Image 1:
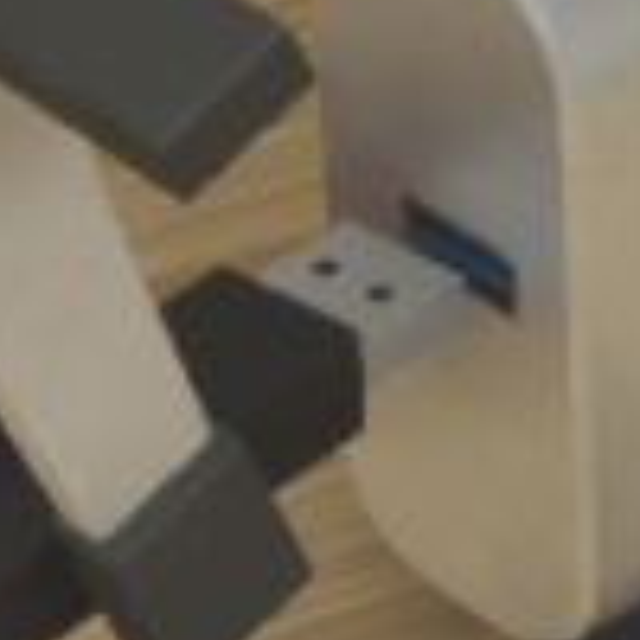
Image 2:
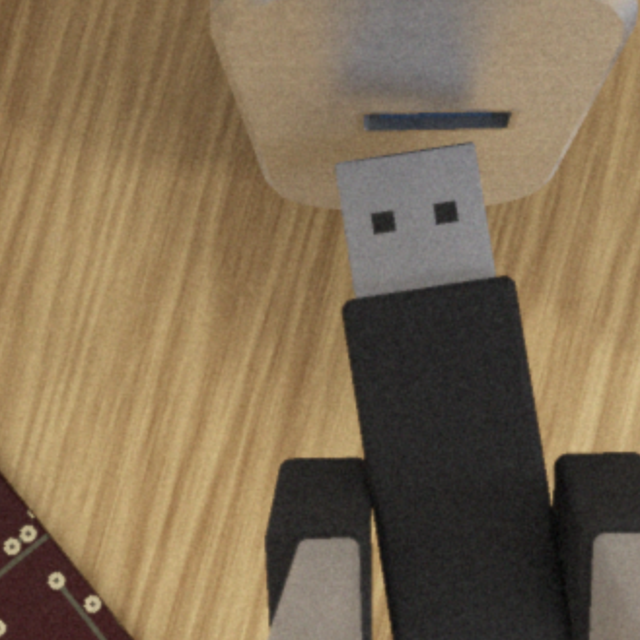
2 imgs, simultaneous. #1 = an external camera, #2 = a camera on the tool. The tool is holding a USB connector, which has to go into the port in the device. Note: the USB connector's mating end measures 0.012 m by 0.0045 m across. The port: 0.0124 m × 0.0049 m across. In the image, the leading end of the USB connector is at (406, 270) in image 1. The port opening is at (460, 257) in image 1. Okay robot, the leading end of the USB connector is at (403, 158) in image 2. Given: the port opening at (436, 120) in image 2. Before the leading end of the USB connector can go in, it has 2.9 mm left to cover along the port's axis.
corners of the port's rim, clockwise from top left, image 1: (404, 195), (513, 265), (516, 320), (407, 249)
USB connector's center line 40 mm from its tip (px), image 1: (27, 525)
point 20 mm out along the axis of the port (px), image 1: (249, 367)
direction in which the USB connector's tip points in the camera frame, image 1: [0.66, -0.45, 0.60]
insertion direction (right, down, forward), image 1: [0.75, -0.40, 0.52]
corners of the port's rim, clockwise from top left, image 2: (363, 113), (512, 110), (506, 127), (364, 130)
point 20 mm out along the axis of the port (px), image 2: (441, 354)
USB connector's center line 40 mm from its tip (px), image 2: (477, 621)
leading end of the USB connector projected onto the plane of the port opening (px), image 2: (403, 125)
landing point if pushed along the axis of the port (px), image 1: (435, 255)

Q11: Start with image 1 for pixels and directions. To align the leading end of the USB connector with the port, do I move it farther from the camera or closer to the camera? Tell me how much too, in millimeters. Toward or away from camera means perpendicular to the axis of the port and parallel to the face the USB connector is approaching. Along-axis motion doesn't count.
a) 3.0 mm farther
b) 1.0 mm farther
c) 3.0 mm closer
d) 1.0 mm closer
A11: c

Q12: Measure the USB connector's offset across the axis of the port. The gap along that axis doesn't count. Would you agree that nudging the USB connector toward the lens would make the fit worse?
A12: No

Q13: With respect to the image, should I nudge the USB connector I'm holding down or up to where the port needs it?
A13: down

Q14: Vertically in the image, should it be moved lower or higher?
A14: Lower

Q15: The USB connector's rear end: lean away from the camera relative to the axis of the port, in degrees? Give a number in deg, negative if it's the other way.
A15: -6

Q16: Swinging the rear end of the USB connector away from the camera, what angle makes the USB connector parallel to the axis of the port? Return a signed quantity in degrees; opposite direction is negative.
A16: 6

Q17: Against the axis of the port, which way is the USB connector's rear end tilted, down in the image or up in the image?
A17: down

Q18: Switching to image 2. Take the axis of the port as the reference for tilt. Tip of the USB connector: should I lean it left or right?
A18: Right.

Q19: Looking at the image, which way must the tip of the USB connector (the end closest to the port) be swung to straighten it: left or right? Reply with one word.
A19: right

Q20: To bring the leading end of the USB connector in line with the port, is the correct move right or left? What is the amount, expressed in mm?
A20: right, 2.9 mm
